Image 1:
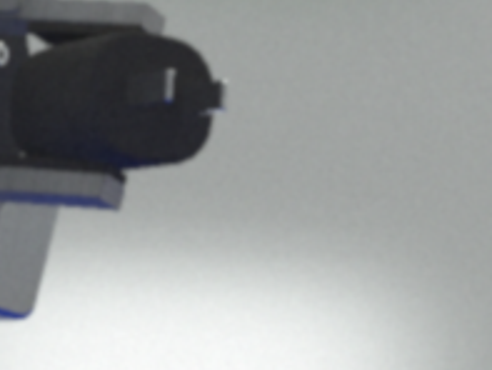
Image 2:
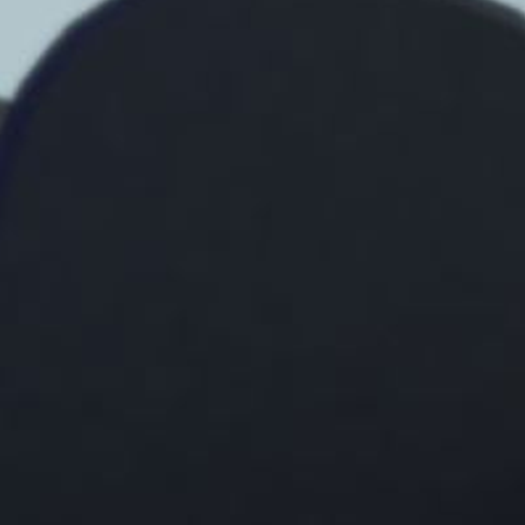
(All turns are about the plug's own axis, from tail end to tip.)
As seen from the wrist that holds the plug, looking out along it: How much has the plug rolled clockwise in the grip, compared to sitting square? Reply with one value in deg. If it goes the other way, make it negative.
11
